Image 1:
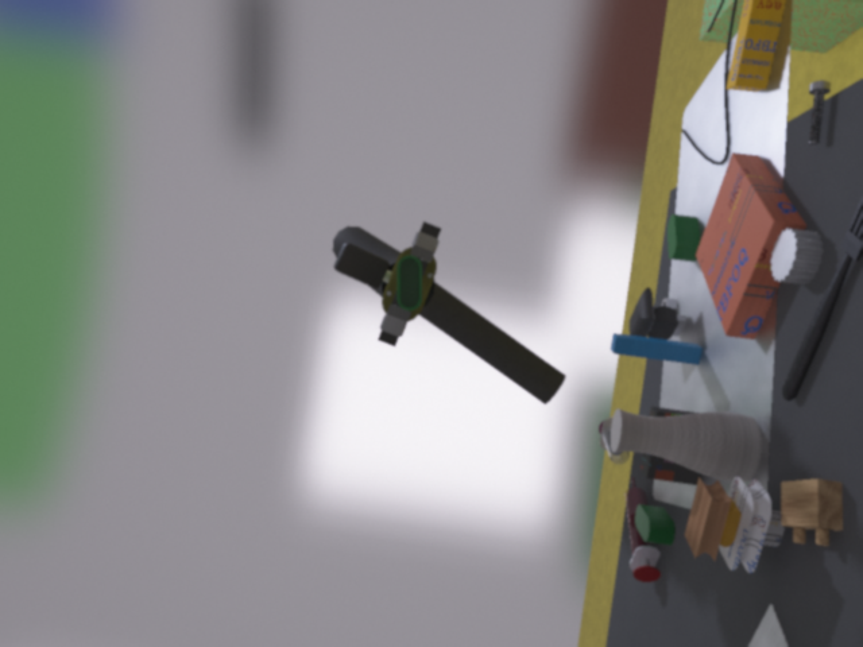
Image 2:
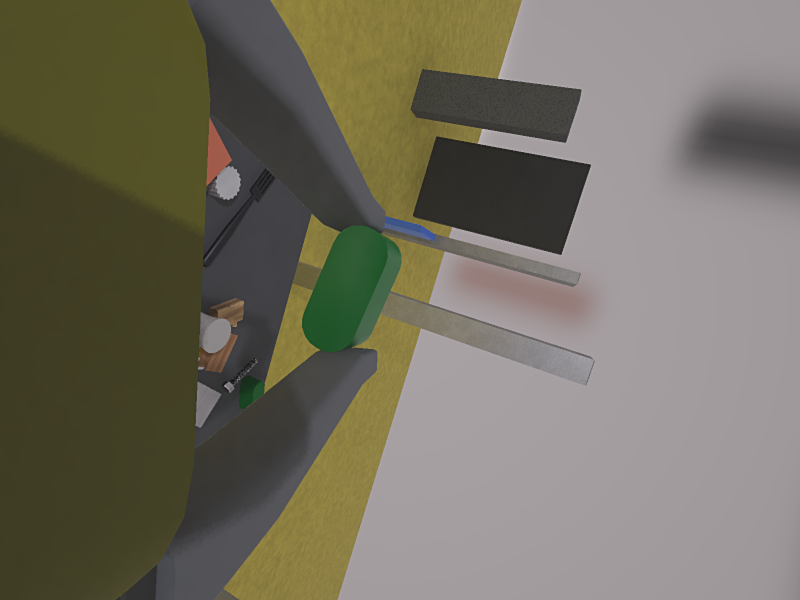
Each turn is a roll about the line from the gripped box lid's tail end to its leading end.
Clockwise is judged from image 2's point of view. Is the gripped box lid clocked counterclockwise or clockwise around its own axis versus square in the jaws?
Clockwise
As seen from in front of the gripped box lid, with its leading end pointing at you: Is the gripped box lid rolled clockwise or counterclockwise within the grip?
Counterclockwise
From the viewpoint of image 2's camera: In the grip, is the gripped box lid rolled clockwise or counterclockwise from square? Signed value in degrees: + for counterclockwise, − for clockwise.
-21
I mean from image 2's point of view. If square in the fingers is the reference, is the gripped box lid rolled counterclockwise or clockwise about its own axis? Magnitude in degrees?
21° clockwise
